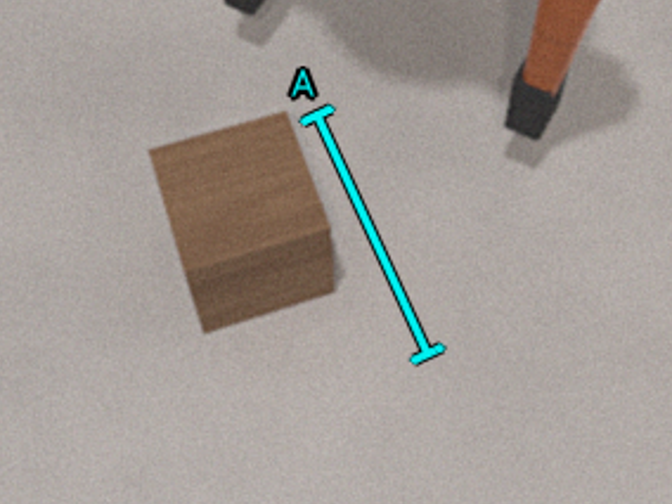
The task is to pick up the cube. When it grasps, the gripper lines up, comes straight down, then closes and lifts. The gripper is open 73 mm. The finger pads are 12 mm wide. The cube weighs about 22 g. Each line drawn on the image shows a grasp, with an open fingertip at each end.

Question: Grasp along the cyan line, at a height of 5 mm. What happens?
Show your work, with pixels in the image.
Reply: Open fingertips: [317, 115] and [427, 353]
Way in: clear.
Between the pads: nothing. They close 6 mm to the side of it.
Answer: The fingers miss it, and close on air.
